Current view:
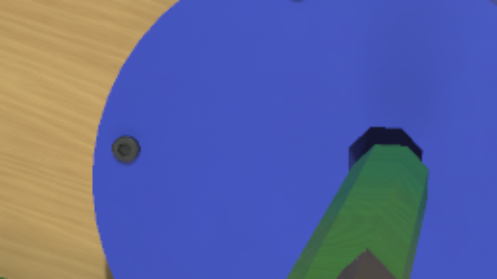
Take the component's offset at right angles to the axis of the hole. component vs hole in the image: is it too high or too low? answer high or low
low

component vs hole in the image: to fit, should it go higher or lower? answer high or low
high

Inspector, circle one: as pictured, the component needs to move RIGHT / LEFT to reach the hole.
Left

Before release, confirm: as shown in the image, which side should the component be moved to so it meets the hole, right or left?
Left
